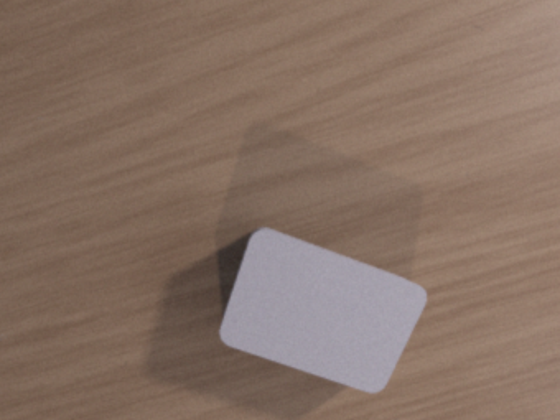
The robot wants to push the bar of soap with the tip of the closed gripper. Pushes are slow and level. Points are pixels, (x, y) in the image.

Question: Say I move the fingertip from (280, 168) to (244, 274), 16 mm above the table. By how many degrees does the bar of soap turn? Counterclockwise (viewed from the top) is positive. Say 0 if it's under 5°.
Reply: 24
